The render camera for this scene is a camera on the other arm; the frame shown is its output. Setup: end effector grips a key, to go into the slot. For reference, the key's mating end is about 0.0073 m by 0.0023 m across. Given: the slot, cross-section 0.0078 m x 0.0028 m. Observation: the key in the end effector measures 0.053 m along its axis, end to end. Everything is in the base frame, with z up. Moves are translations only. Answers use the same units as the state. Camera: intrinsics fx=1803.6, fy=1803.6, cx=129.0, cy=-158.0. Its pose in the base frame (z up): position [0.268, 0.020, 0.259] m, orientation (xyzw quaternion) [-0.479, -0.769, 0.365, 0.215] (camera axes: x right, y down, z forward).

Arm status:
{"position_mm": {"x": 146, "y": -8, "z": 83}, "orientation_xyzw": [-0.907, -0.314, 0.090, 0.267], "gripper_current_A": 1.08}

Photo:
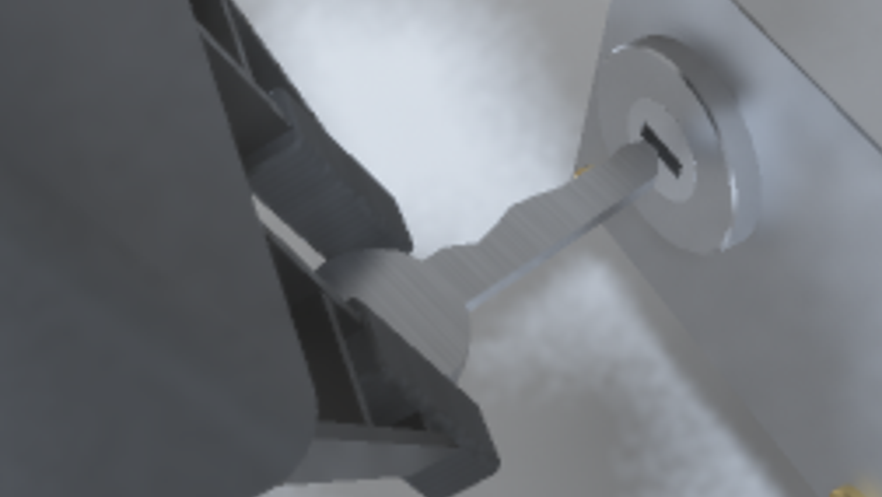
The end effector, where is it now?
{"x": 146, "y": -8, "z": 83}
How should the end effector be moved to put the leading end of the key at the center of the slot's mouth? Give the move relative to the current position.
{"x": -2, "y": 1, "z": -2}
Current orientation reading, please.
[-0.907, -0.314, 0.090, 0.267]
